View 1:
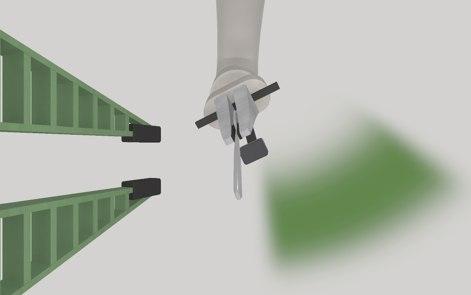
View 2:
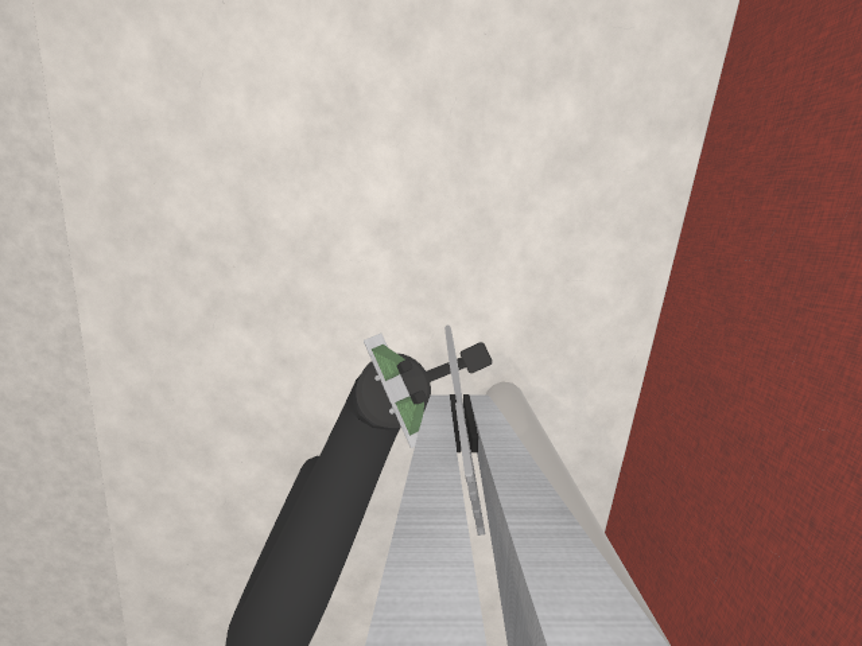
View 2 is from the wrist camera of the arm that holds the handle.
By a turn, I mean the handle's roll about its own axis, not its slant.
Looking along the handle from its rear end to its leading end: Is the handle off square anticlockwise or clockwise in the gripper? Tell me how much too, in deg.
12° anticlockwise
